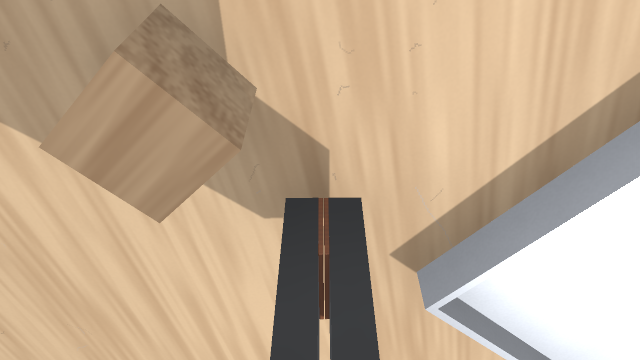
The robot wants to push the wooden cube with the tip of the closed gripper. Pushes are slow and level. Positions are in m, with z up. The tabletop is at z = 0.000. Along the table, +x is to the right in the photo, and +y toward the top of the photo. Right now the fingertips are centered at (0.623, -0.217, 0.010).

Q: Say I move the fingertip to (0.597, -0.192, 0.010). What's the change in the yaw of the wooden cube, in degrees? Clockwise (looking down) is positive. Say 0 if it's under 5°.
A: 0
